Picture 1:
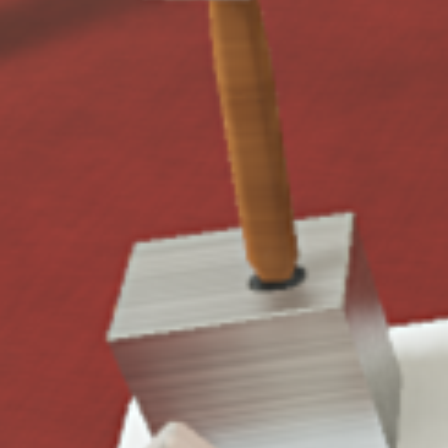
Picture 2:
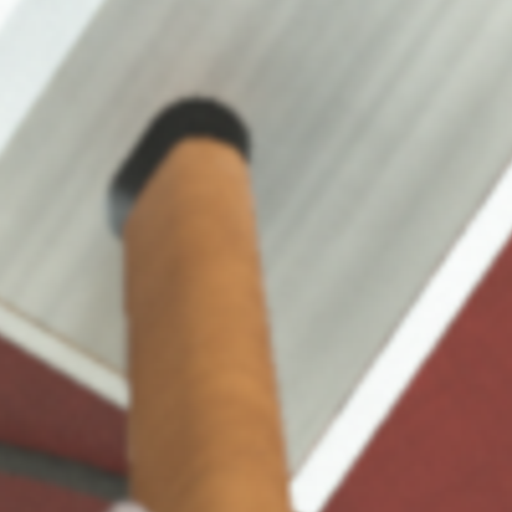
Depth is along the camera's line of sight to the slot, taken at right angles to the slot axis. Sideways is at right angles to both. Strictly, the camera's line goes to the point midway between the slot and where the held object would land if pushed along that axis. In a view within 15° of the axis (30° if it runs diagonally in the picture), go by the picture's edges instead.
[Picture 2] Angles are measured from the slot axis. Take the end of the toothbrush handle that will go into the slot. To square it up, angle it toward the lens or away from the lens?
Away from the lens
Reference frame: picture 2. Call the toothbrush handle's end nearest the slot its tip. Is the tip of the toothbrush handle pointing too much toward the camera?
Yes
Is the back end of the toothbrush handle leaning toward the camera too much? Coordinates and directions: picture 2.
No
